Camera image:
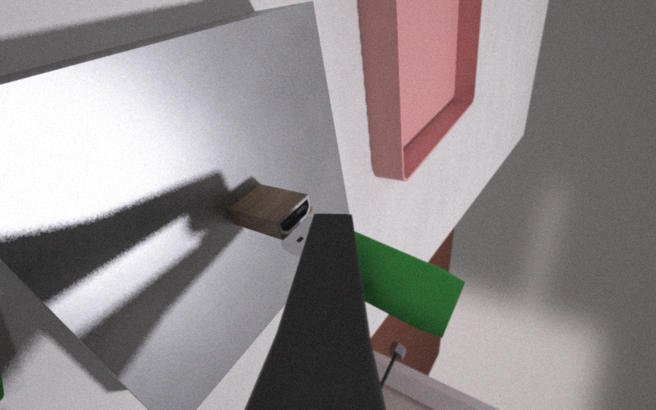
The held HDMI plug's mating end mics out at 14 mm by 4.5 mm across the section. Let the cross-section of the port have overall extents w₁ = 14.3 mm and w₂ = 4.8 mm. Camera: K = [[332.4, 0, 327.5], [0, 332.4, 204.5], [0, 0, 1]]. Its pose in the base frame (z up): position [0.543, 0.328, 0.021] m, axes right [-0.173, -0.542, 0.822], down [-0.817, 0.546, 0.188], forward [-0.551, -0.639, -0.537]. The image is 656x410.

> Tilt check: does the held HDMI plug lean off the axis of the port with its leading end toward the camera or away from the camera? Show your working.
Leading end at (295, 233)
30 mm back along its center line: (383, 275)
If it were straight, that would be at (383, 260)
The difference has a component of 5.0 px away from the camera
At about 1.36 px/mm, that's 5.0 / 1.36 = 3.7 mm
Its back end leans asin(3.7 / 30) = 7° that way, so its leading end points toward the camera
So: toward
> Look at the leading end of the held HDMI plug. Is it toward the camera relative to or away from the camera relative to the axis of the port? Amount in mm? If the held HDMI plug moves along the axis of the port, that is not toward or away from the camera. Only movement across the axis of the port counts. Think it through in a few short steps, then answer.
Leading end at (295, 233), port at (295, 216)
Gap along the axis ≈ 3.8 mm
Pushed straight in, it lands at (286, 230)
Its miss has a component of 5.2 px toward the camera
Scale that way ≈ 1.92 px/mm
Offset = 5.2 / 1.92 = 2.7 mm
So: toward, 2.7 mm
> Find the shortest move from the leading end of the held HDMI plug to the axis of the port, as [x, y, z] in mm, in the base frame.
[1.6, -5.6, 0.0]
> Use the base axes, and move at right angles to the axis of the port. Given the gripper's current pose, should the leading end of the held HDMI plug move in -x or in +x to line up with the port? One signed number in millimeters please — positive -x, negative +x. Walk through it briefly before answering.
Move down in the image ≈ -5.1 mm, along [-0.69, 0.72, 0.00]
Move away from the camera ≈ 2.7 mm, along [-0.72, -0.69, 0.00]
x: -5.1 × -0.69 + 2.7 × -0.72 = 1.6 mm
So: -1.6
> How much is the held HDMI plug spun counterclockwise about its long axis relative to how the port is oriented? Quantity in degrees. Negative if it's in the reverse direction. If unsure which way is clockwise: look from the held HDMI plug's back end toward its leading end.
0
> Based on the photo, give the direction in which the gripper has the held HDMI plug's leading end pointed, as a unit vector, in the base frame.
[0.18, -0.01, -0.98]
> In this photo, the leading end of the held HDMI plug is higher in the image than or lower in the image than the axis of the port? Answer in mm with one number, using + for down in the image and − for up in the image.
5.1
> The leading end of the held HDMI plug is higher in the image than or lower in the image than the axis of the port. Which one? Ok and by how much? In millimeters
lower, 5.1 mm
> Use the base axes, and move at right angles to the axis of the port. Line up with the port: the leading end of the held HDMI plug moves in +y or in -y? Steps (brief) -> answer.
Move down in the image ≈ -5.1 mm, along [-0.69, 0.72, 0.00]
Move away from the camera ≈ 2.7 mm, along [-0.72, -0.69, 0.00]
y: -5.1 × 0.72 + 2.7 × -0.69 = -5.5 mm
So: -y
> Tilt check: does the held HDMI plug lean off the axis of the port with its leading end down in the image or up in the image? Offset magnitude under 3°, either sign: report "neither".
up
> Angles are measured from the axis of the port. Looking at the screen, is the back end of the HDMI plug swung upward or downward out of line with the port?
downward
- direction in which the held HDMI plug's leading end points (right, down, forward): [-0.83, -0.34, 0.44]
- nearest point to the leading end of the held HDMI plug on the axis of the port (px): (305, 219)
